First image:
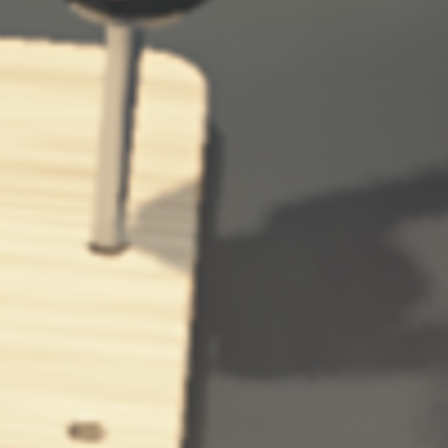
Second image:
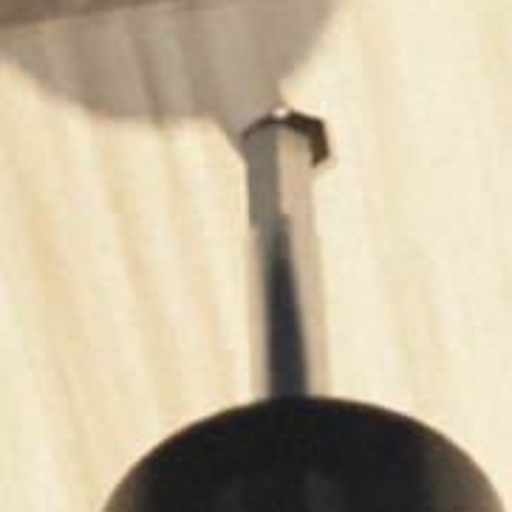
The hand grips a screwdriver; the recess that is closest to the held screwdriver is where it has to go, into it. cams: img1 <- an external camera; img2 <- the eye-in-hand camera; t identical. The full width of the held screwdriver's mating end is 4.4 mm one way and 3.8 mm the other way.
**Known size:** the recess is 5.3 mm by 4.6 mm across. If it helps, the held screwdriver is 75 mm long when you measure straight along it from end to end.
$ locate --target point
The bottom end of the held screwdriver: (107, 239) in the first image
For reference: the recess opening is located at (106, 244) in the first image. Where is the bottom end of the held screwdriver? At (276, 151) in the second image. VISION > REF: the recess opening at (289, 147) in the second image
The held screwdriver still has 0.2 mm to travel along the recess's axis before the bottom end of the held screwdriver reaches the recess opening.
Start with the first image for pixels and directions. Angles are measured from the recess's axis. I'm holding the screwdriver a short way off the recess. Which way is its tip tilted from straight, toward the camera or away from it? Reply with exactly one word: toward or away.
away

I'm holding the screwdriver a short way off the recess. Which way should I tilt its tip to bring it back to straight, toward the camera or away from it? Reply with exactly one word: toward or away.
toward

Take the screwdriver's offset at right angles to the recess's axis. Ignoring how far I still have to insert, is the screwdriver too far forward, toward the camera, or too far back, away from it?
It's too far back.

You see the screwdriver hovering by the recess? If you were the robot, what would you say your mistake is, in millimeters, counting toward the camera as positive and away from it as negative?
-1 mm

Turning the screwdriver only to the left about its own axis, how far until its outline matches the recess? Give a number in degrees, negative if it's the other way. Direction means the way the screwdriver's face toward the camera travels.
-10

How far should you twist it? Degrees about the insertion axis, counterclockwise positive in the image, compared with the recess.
+10
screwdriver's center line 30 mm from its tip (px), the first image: (126, 30)
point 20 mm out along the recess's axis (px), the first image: (118, 103)
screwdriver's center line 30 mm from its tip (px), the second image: (296, 464)
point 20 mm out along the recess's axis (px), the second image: (290, 349)
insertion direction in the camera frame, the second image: [-0.03, -0.54, 0.84]
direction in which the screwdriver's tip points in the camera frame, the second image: [-0.06, -0.53, 0.84]
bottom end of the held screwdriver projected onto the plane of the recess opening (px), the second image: (276, 149)
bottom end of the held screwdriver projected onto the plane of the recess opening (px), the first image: (107, 241)

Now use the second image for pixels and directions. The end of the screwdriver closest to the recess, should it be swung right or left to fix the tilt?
It should be swung right.

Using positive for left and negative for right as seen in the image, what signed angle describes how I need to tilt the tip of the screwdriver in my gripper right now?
-2°
